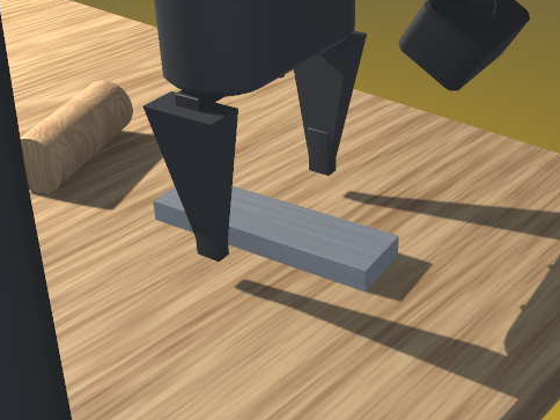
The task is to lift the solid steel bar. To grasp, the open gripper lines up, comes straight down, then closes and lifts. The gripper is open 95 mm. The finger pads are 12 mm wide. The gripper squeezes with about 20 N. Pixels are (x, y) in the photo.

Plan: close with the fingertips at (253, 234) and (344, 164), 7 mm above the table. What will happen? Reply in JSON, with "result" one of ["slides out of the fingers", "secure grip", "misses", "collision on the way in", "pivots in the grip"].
{"result": "collision on the way in"}
